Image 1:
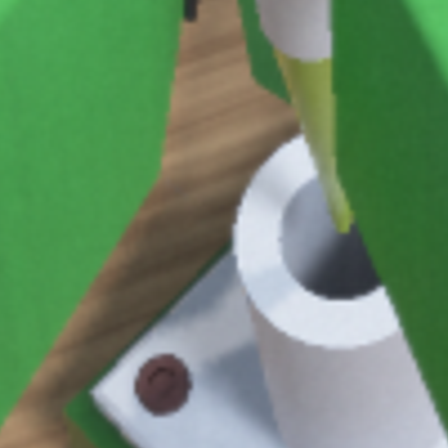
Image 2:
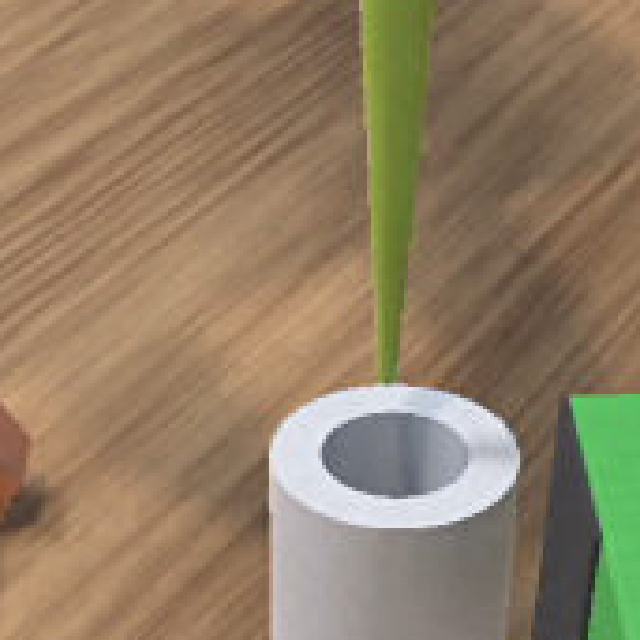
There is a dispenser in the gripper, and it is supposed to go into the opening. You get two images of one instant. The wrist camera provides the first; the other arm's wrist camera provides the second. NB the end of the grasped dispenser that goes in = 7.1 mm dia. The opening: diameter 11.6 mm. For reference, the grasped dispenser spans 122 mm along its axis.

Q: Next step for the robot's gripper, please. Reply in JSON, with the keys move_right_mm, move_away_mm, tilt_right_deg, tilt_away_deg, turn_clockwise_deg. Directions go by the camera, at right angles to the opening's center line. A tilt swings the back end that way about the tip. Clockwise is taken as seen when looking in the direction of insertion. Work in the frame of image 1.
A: {"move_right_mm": 0.1, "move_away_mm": 1.2, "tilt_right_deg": 0, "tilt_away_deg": 0, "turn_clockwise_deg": 0}
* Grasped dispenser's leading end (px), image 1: (342, 224)
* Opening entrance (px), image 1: (344, 233)
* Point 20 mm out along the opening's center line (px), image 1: (334, 156)
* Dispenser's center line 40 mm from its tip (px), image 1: (319, 50)
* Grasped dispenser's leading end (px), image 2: (386, 381)
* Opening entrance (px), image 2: (395, 453)
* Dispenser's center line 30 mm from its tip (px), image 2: (396, 18)
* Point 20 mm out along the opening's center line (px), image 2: (402, 228)
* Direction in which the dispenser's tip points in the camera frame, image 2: [0.00, 0.88, 0.47]
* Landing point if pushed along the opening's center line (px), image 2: (384, 446)
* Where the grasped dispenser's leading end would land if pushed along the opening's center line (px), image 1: (345, 246)

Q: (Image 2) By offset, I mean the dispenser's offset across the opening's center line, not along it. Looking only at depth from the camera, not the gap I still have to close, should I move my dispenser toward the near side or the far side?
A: Toward the near side.

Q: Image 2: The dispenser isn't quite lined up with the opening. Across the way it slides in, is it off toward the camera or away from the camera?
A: away
